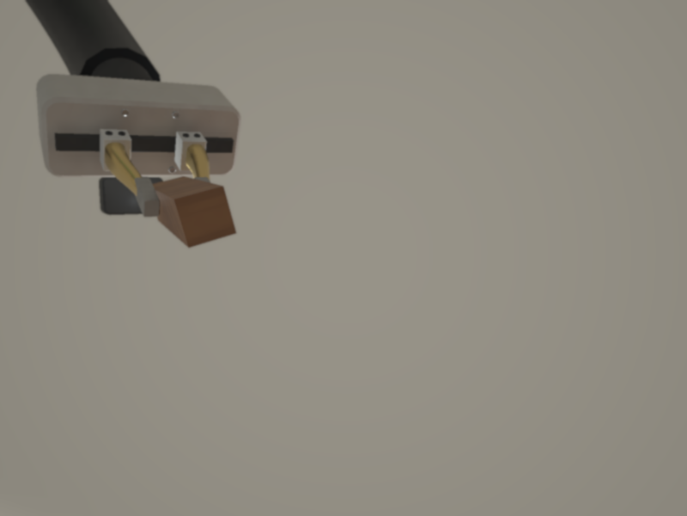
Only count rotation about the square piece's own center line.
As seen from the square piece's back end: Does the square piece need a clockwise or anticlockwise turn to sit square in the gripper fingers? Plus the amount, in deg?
Anticlockwise, 14°
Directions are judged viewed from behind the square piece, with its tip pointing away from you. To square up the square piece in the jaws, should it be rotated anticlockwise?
Yes
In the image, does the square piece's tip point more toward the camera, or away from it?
Toward
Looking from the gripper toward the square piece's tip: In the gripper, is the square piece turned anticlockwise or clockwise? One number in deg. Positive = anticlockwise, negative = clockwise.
-14
